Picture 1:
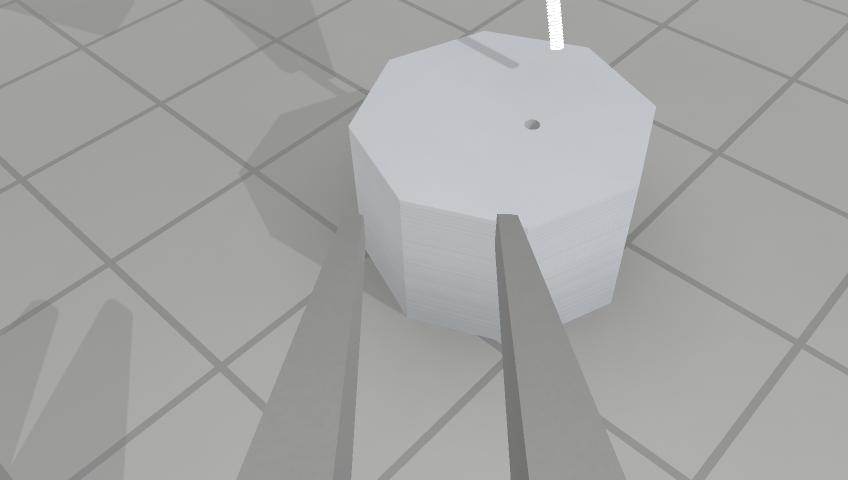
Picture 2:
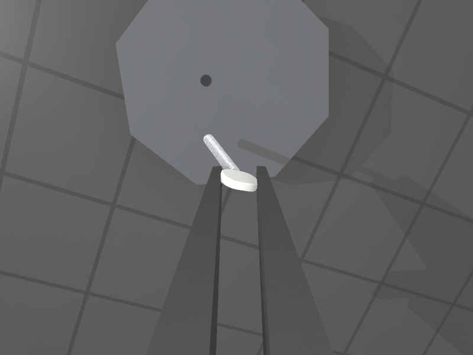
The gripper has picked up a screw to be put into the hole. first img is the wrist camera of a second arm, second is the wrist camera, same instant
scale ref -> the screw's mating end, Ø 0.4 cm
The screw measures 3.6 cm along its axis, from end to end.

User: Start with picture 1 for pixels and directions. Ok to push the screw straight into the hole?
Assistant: Not yet. Swing the screw's tail end 11° right and 17° to the near side, pivoting on its leading end. Shift the screw 4.7 mm left and 20.1 mm to the near side. Then guide it straight in.
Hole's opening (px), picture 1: [532, 124]
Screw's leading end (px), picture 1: [557, 48]
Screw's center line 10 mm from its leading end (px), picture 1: [554, 12]
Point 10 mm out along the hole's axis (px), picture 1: [535, 95]
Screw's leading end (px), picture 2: [208, 138]
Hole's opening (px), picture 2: [206, 80]
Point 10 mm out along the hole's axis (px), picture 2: [206, 81]
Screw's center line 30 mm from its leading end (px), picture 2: [237, 177]
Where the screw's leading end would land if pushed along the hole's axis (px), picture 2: [207, 133]
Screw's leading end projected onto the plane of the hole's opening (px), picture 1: [553, 83]

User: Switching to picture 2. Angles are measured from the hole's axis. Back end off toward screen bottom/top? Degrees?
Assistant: Toward screen bottom, 13°

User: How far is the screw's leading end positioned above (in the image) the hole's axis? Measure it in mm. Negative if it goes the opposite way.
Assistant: -20.6
